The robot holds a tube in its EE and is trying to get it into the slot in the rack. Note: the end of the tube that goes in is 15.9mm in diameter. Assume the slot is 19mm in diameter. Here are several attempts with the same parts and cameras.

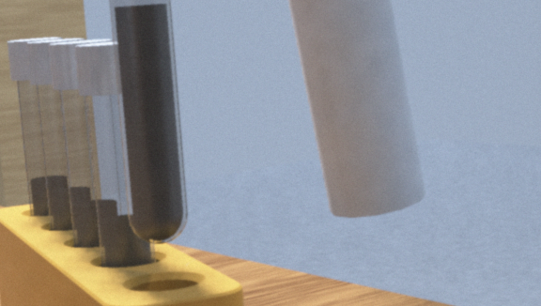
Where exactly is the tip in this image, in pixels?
(160, 242)
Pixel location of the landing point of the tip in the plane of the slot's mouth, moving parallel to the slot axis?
(163, 281)
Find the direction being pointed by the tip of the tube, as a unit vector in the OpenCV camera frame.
[0.07, 0.98, 0.17]
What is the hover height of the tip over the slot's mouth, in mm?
11

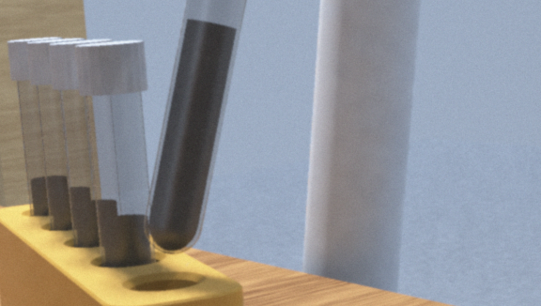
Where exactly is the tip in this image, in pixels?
(167, 253)
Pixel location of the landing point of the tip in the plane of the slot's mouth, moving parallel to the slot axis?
(169, 276)
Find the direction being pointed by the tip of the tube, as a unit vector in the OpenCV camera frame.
[-0.19, 0.98, 0.08]
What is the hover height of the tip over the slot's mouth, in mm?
7

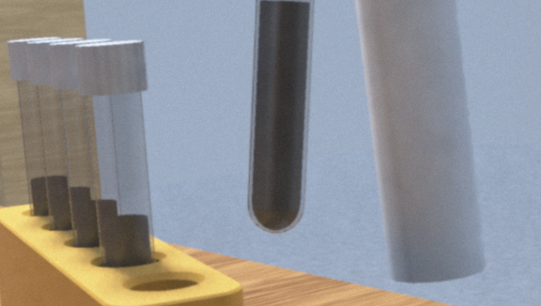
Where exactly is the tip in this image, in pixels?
(274, 232)
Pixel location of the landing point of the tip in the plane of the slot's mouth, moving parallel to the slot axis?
(277, 265)
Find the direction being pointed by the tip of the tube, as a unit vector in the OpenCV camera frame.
[-0.04, 0.99, 0.13]
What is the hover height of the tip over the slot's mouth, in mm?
9

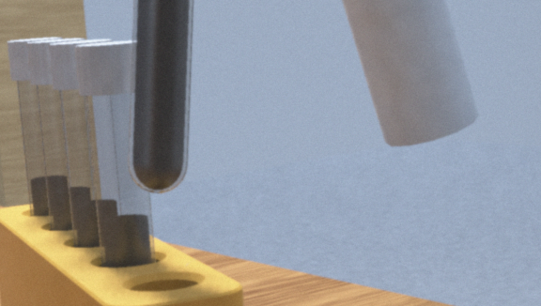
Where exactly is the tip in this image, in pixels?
(156, 192)
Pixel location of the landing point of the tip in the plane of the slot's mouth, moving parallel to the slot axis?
(164, 281)
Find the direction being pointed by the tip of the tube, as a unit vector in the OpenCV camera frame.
[-0.04, 1.00, 0.08]
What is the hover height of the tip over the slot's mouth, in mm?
24

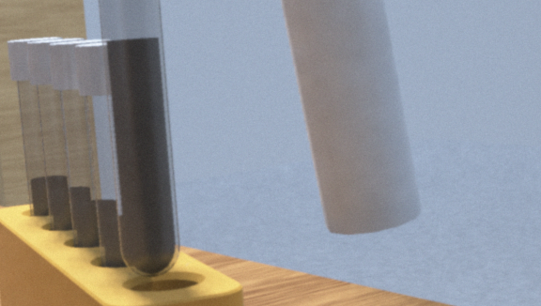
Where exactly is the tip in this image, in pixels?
(152, 275)
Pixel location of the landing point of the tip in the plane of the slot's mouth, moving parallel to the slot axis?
(153, 282)
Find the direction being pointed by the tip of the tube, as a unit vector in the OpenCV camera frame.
[0.07, 0.98, 0.17]
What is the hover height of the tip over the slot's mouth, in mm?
2

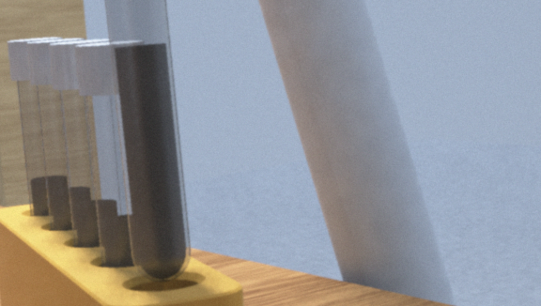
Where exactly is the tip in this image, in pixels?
(164, 280)
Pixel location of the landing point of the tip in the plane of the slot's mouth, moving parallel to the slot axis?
(164, 281)
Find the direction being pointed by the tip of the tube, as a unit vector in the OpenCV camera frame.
[0.09, 0.98, 0.16]
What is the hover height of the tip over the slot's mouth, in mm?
0

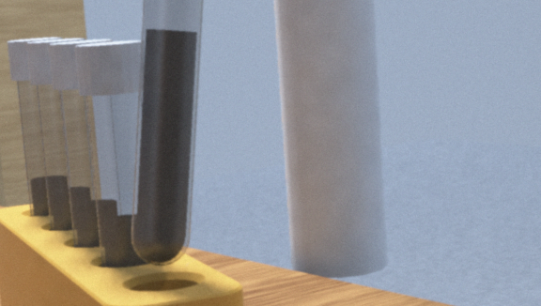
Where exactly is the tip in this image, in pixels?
(159, 264)
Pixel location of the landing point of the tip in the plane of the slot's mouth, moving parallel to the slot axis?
(160, 279)
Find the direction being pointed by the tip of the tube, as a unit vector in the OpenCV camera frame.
[-0.06, 0.99, 0.12]
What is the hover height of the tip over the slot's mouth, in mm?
4

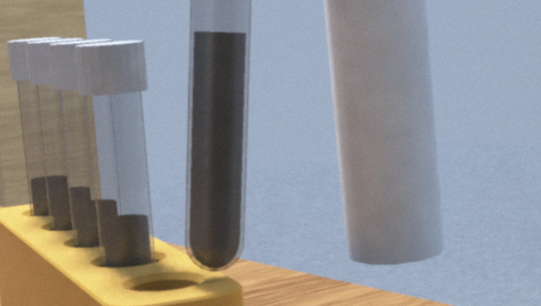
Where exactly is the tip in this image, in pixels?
(213, 270)
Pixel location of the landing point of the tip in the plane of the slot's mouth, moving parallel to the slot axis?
(214, 280)
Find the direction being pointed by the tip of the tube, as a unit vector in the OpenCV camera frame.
[-0.03, 0.99, 0.14]
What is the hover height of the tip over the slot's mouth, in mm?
3
